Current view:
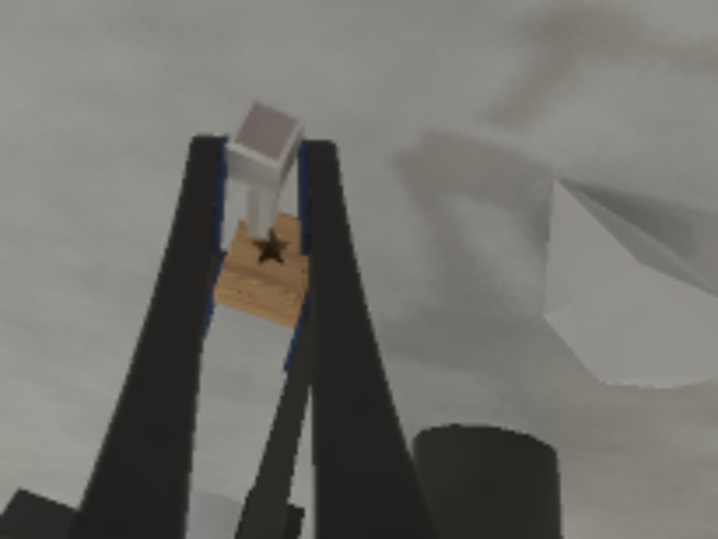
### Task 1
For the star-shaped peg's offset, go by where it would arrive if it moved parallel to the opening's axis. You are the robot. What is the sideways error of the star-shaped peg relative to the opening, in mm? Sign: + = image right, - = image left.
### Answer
-3.4 mm
